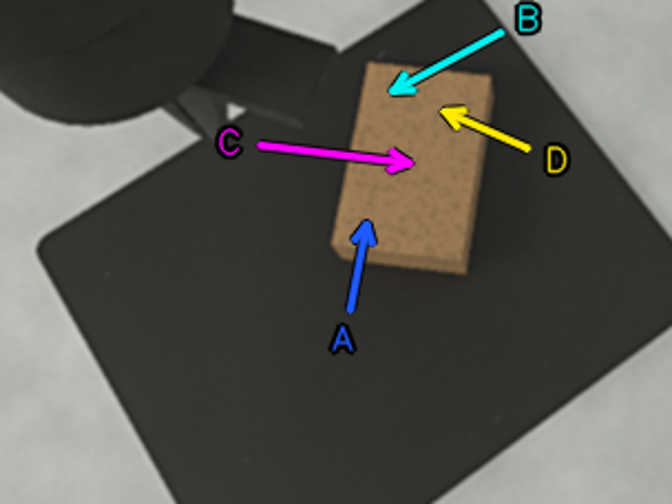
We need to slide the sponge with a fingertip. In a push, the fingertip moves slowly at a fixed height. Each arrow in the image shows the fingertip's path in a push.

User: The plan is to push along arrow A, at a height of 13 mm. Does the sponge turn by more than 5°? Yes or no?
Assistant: Yes
